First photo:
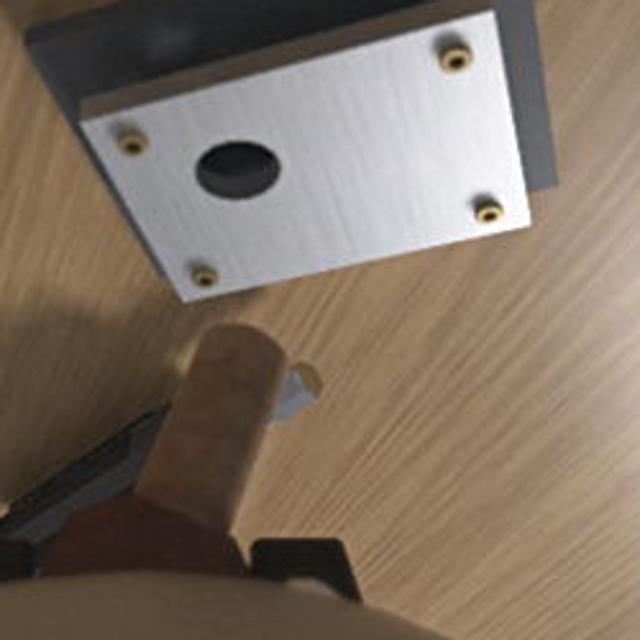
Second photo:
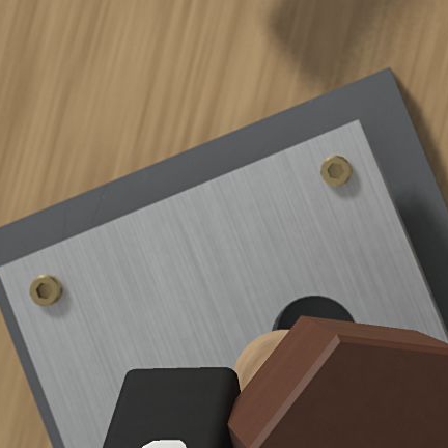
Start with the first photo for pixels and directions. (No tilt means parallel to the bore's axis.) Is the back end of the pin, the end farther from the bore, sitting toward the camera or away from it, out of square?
Toward the camera
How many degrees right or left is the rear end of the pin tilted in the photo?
21° left.
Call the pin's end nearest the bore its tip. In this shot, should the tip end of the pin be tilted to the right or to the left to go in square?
It should be tilted to the left.
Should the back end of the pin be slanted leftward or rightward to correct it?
It should be slanted rightward.
